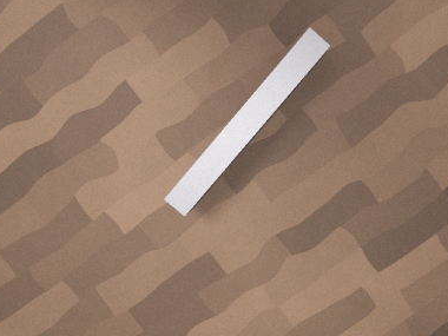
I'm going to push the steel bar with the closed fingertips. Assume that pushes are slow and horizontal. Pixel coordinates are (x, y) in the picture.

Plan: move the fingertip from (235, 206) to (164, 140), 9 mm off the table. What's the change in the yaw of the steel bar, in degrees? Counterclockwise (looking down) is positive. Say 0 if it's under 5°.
-33
